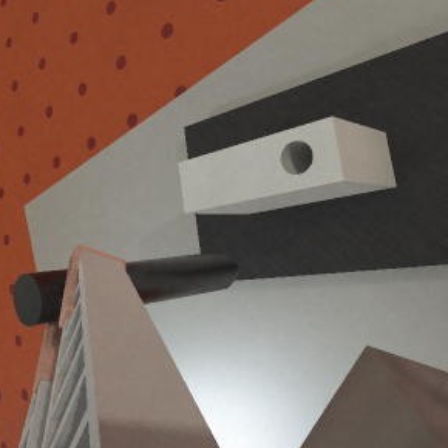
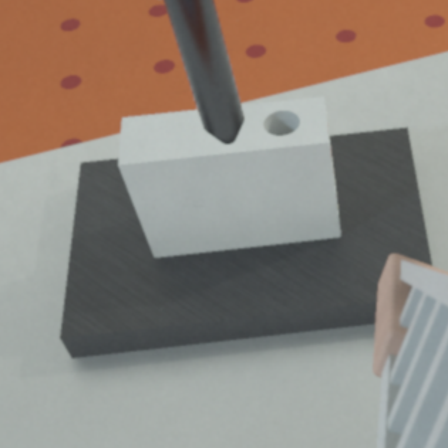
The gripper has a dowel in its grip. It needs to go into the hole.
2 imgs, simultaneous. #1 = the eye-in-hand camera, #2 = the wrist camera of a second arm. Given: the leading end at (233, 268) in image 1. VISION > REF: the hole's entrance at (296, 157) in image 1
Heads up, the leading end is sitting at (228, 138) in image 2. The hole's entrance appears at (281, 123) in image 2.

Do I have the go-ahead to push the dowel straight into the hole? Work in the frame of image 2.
No. Shift the dowel 19 mm to the right and 38 mm away from the viewer. Then slide it straight in.
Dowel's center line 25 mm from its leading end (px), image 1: (187, 275)
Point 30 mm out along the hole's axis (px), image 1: (254, 150)
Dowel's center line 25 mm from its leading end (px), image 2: (211, 77)
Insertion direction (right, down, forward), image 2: [0.04, 0.58, 0.81]
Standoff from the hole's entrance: 33 mm
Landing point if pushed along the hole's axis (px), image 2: (245, 208)
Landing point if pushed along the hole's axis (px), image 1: (280, 263)

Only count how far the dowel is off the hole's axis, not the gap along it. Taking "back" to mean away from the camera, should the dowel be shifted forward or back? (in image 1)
forward
